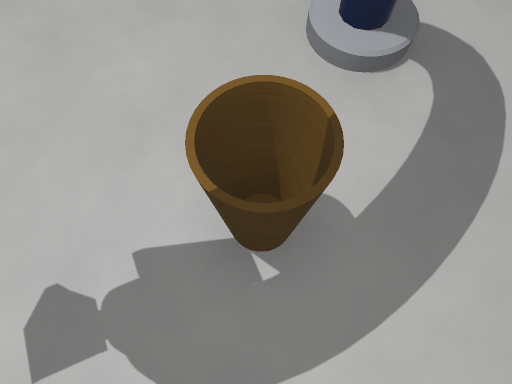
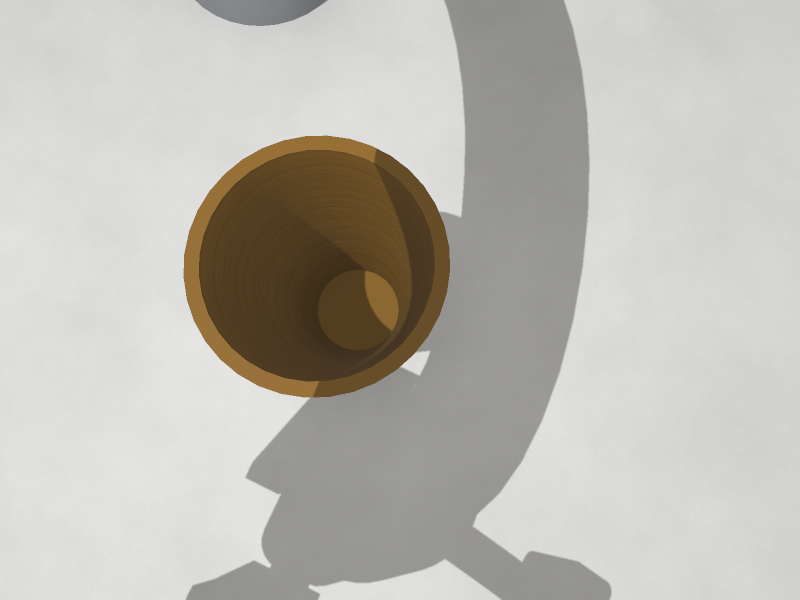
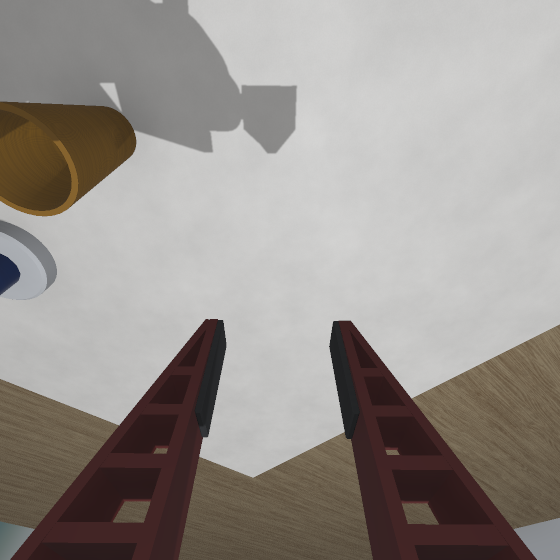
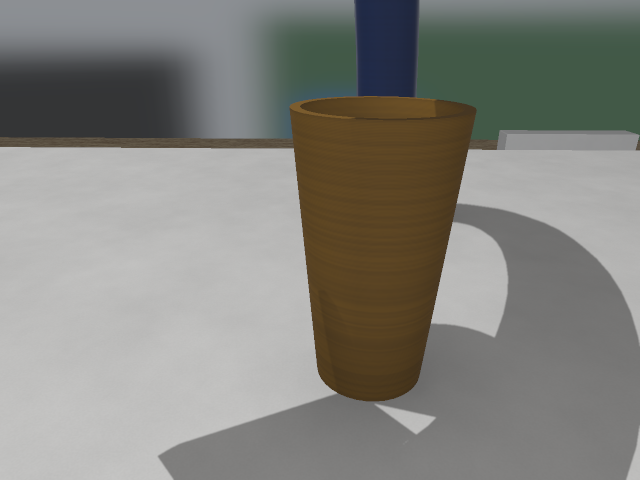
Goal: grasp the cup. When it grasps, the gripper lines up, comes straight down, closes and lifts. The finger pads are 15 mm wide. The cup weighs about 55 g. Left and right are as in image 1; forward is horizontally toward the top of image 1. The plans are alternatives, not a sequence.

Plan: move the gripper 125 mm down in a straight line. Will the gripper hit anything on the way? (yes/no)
no

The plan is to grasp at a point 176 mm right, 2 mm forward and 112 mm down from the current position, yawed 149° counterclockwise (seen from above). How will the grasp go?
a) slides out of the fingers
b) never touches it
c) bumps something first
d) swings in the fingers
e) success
e

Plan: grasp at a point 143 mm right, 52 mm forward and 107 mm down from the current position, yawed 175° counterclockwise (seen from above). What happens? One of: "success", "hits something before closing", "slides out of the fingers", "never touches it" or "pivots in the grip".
slides out of the fingers
